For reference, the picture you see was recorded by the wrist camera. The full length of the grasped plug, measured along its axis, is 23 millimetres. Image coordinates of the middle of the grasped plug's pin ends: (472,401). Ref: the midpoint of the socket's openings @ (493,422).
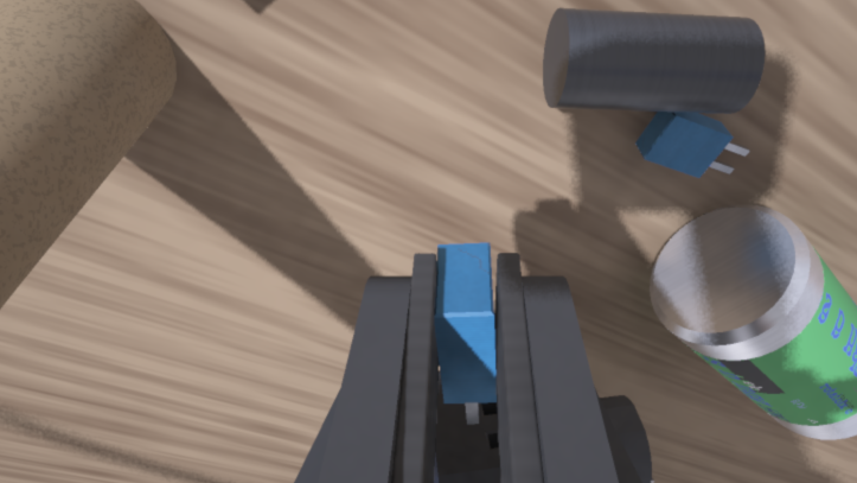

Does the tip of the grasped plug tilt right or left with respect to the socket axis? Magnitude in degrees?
Right, 3 deg
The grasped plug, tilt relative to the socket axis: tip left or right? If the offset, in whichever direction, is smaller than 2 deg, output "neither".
Right
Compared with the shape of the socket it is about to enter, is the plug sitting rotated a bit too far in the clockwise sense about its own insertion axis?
Yes
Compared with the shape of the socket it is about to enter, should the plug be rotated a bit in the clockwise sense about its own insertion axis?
No
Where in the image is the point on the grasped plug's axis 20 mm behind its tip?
(465,294)
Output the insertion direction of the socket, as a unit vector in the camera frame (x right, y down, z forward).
[0.01, 0.78, 0.62]
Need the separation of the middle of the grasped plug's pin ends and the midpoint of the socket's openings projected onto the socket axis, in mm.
6 mm
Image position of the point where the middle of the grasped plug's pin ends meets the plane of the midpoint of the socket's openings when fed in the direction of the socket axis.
(472,426)
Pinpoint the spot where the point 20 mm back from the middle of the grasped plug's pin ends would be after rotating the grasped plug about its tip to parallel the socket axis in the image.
(473,293)
